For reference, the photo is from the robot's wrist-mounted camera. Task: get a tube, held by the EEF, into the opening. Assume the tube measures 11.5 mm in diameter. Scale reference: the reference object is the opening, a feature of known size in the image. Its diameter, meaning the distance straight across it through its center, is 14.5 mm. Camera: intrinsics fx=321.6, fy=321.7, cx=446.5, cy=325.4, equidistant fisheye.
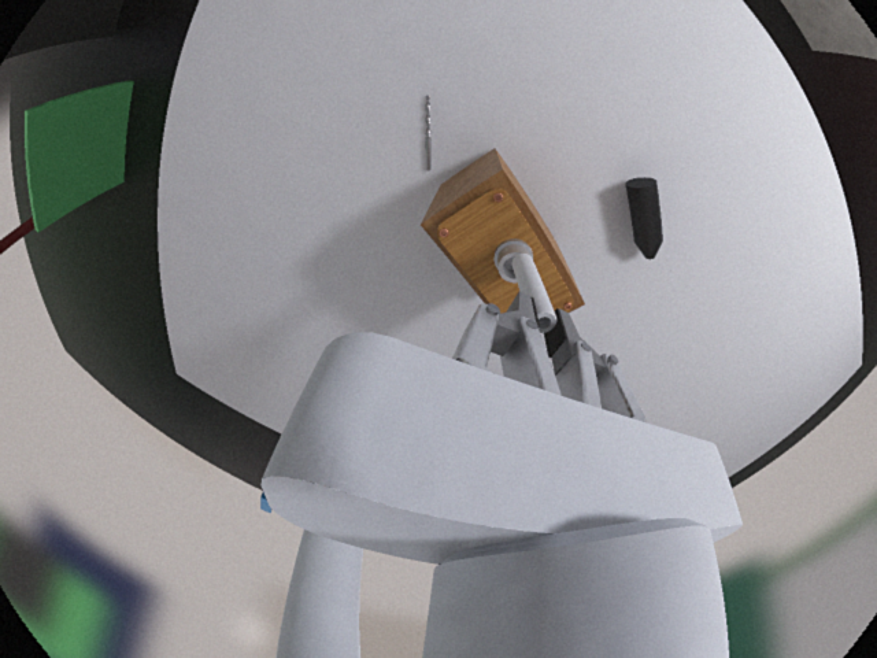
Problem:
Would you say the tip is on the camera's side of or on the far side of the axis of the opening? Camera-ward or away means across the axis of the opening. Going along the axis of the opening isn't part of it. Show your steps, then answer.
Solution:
Tip at (522, 262), opening at (515, 268)
Gap along the axis ≈ 7.9 mm
Pushed straight in, it lands at (520, 256)
Its miss has a component of 10.3 px towards the camera
Scale that way ≈ 1.58 px/mm
Offset = 10.3 / 1.58 = 6.5 mm
So: camera's side
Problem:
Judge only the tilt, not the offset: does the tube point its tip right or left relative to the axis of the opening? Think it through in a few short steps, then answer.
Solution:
Tip at (522, 262)
50 mm back along its center line: (543, 322)
If it were straight, that would be at (534, 318)
The difference has a component of 8.6 px right
At about 2.41 px/mm, that's 8.6 / 2.41 = 3.6 mm
Its rear end leans asin(3.6 / 50) = 4° that way, so its tip points left
So: left
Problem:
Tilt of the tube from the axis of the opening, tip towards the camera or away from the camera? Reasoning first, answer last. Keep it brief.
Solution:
If it were straight, the tube would be seen about 28° from end-on
It's seen about 31° from end-on
Its rear end leans 31 - 28 = 3° away from the camera, so its tip points towards the camera
So: towards
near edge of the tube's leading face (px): (520, 253)
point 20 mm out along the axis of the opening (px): (518, 286)
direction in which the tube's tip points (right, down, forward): [0.01, -0.65, 0.76]
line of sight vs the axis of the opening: 28 degrees
